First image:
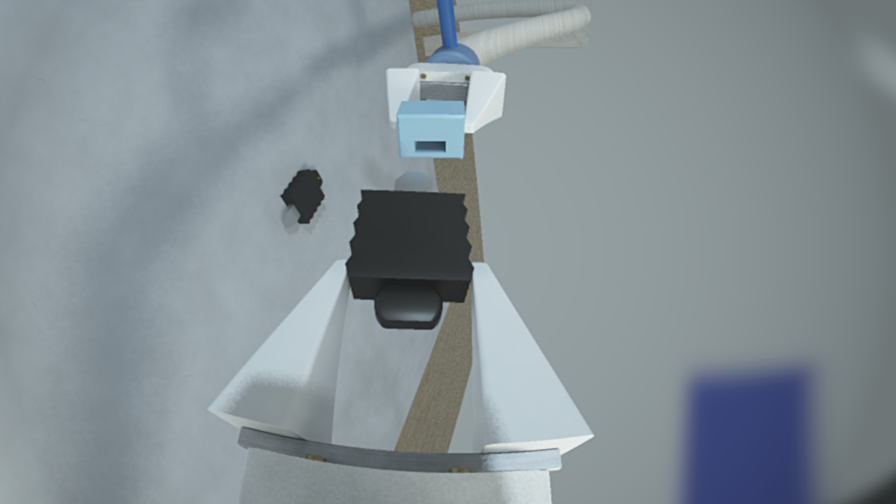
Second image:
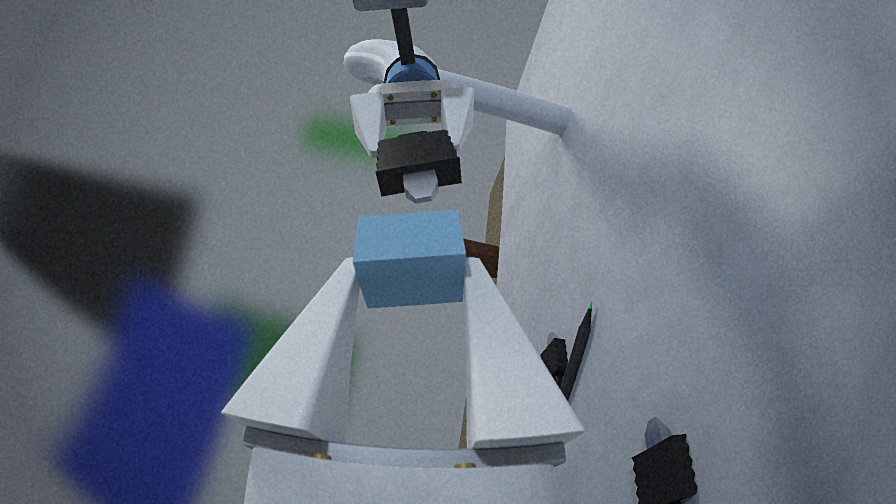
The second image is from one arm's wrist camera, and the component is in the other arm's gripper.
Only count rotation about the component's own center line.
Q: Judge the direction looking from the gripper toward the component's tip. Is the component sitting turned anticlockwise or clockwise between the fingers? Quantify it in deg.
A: clockwise, 5°
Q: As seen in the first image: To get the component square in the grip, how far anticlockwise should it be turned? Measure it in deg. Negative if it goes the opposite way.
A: 5
